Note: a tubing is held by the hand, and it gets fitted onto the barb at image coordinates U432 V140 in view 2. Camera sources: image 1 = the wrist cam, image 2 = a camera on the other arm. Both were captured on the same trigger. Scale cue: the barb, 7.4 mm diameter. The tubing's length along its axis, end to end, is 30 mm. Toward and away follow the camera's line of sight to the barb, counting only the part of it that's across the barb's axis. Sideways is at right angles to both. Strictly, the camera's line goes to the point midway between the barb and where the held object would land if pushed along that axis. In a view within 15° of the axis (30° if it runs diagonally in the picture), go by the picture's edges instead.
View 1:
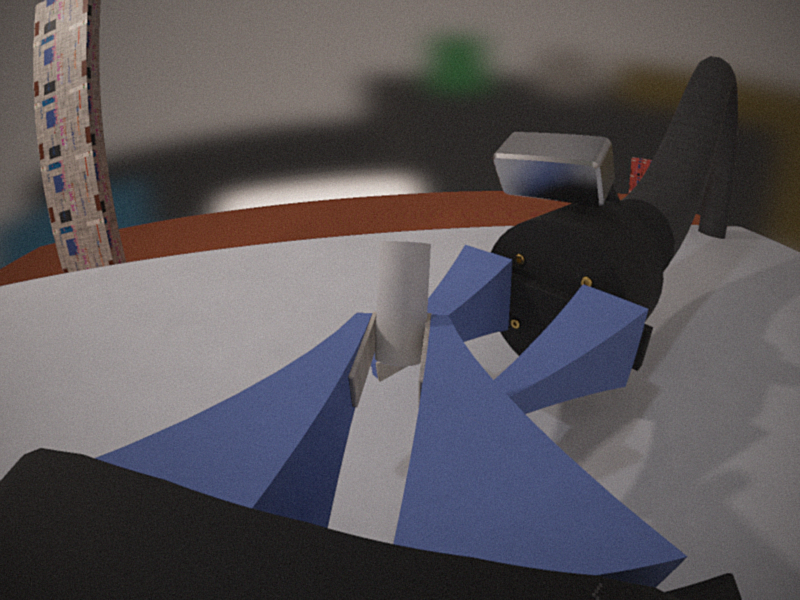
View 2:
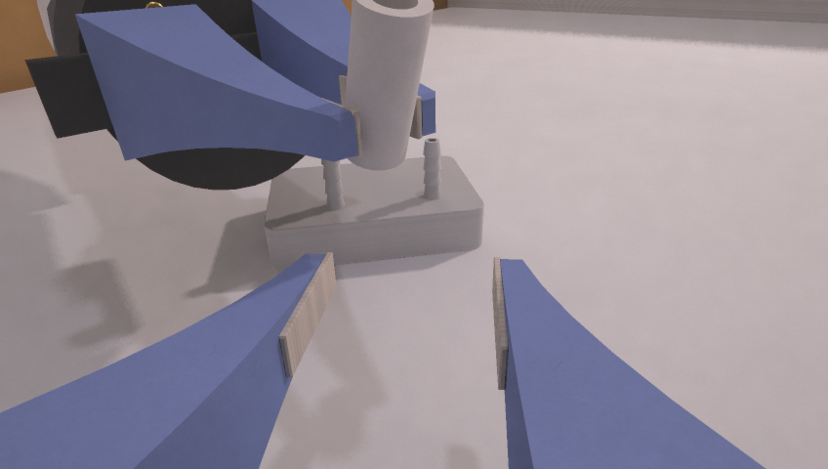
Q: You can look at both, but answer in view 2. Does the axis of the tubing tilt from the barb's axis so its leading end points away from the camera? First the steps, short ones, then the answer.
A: If it were straight, the tubing would be seen about 70° from end-on
It's seen about 52° from end-on
Its top leans 70 - 52 = 18° towards the camera, so its leading end points away from the camera
So: Yes
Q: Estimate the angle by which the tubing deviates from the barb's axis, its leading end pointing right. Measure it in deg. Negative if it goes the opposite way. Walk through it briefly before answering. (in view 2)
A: Leading end at (374,150)
20 mm back along its center line: (386,58)
If it were straight, that would be at (367,45)
The difference has a component of 20.1 px right
At about 5.65 px/mm, that's 20.1 / 5.65 = 3.6 mm
Its top leans asin(3.6 / 20) = 10° that way, so its leading end points left
So: -10
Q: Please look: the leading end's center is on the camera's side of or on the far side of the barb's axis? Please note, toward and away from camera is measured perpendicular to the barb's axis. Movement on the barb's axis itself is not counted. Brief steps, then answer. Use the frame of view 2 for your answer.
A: View 2: leading end at (374,150), barb at (432,140)
View 1: leading end at (399,359), barb at (109,561)
Let g be the gap along the axis, d the offset away from view 2's camera, and s the offset to the right in view 2
s ≈ -15.5 mm
In view 2 it looks -2.0 mm out along the axis: 0.94 g + 0.33 d + 0.01 s = -2.0
In view 1 it looks -77.6 mm across the axis (down is positive): 0.91 d - 0.42 s = -77.6
Solving: g = 30.5 mm, d = -92.4 mm
So: Camera's side
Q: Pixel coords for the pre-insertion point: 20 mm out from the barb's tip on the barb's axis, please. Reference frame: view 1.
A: (68,517)
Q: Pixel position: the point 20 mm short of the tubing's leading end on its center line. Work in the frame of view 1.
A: (403,282)
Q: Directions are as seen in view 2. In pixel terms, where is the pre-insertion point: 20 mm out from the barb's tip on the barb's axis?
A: (431,88)
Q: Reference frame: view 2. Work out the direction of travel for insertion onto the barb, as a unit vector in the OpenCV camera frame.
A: [0.03, 0.86, 0.51]
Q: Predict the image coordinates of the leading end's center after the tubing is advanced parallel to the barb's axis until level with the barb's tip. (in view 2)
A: (382,275)
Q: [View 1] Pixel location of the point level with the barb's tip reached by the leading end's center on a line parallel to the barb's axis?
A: (402,441)
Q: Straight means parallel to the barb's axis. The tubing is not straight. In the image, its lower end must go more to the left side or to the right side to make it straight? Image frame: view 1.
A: right
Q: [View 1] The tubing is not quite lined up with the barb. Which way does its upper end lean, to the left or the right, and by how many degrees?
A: To the right, 15°
